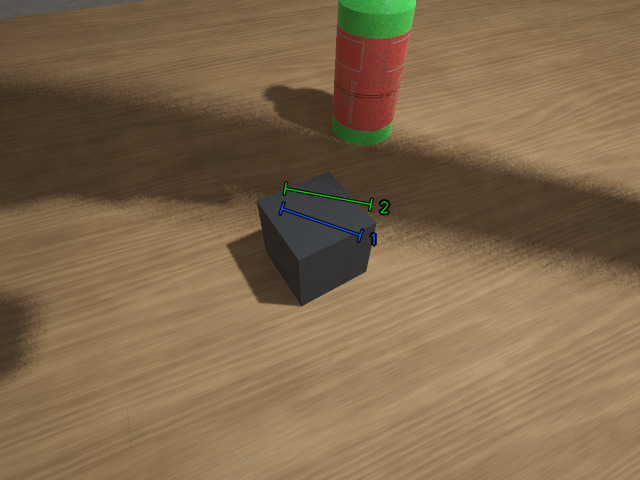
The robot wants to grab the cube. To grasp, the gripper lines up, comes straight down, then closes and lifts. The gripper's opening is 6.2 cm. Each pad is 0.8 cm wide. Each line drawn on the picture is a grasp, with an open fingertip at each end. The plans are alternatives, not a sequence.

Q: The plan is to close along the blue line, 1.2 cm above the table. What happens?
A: It slips out as the fingers close.

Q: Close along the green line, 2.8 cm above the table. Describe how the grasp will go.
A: It slips out as the fingers close.

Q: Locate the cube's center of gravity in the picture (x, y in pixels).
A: (315, 238)
